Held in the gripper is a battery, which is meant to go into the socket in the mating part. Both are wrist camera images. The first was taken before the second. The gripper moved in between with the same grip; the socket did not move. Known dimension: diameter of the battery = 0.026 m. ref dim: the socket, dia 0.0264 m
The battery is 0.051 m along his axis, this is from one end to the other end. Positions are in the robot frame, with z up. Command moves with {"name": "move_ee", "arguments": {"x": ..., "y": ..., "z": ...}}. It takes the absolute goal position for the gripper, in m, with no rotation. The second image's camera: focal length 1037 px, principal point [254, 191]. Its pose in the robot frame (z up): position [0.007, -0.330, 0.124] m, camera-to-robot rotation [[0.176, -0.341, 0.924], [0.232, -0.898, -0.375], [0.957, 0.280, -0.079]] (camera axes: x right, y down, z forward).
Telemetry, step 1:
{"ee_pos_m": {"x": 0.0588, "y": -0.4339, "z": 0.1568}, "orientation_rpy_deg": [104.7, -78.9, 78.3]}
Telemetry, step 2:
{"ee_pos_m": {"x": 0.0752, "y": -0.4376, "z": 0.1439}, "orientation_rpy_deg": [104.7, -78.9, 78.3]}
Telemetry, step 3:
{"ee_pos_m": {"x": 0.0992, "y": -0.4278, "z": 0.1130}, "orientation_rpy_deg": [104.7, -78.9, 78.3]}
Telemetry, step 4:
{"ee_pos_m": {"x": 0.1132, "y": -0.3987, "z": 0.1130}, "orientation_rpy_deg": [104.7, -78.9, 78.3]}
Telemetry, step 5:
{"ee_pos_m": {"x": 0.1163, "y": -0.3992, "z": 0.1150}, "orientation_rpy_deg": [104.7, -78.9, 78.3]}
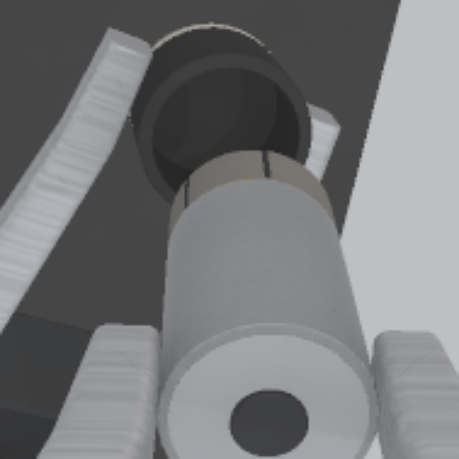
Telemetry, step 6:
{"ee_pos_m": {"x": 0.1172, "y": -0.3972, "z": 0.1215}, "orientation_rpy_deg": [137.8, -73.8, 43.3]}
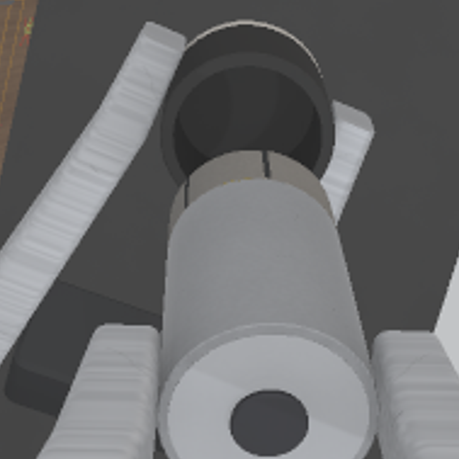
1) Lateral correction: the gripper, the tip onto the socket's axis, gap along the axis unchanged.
{"name": "move_ee", "arguments": {"x": 0.1169, "y": -0.3910, "z": 0.1199}}

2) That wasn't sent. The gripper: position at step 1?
{"x": 0.0588, "y": -0.4339, "z": 0.1568}

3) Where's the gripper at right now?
{"x": 0.1172, "y": -0.3972, "z": 0.1215}
